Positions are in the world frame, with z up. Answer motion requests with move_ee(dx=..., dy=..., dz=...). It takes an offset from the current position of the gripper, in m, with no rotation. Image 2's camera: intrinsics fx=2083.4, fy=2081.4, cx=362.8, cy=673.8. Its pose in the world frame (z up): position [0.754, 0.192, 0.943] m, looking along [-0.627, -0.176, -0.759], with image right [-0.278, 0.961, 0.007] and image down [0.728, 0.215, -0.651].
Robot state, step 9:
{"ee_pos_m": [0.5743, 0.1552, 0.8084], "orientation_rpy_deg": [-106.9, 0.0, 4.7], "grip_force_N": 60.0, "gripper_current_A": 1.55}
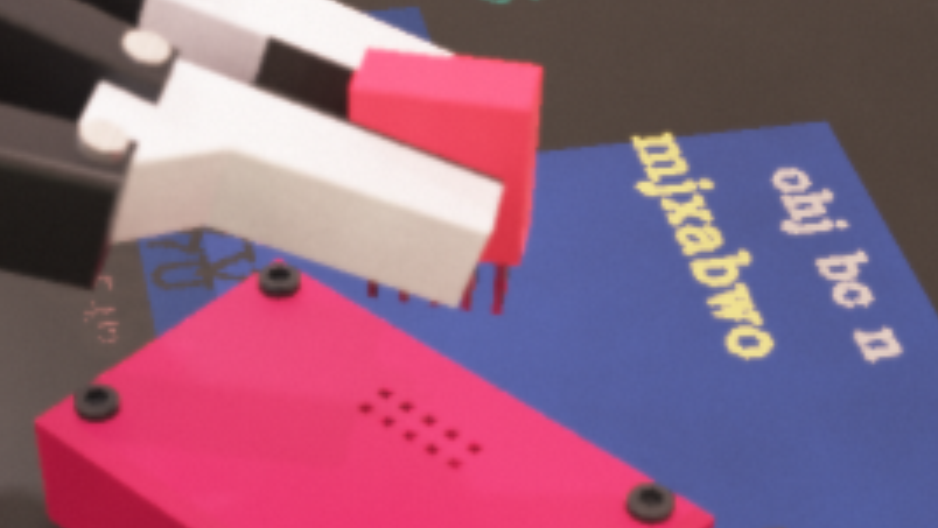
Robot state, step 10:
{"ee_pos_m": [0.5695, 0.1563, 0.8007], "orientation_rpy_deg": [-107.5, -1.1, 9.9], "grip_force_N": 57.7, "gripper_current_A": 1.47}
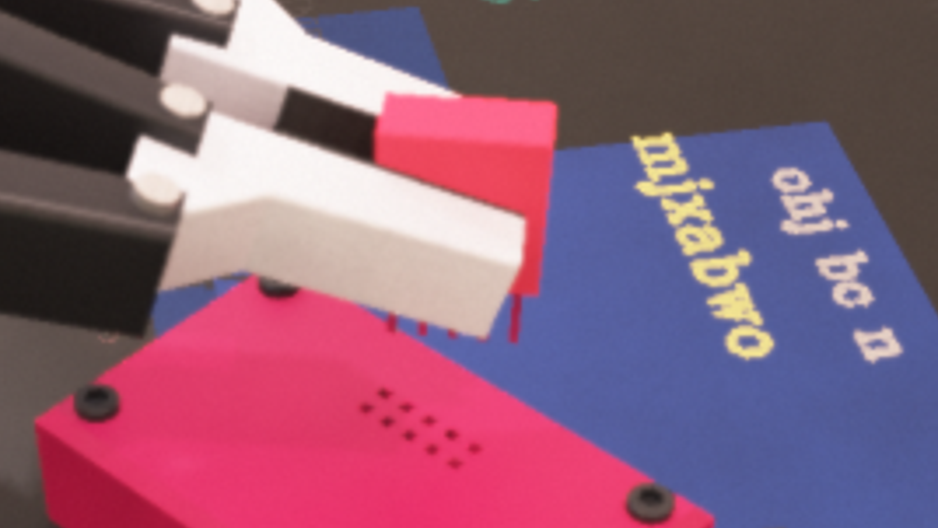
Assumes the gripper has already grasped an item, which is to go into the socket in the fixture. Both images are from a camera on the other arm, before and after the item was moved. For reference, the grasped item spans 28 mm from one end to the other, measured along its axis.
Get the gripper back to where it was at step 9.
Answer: move_ee(dx=0.0048, dy=-0.0011, dz=0.0077)
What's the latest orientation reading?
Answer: [-107.5, -1.1, 9.9]
